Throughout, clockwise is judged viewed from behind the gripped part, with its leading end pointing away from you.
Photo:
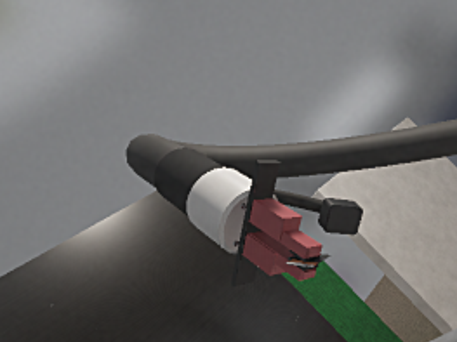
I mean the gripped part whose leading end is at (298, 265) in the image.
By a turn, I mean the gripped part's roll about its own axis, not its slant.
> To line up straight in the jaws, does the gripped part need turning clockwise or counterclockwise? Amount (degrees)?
Counterclockwise, 16.1 deg

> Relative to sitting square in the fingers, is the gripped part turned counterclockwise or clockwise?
Clockwise
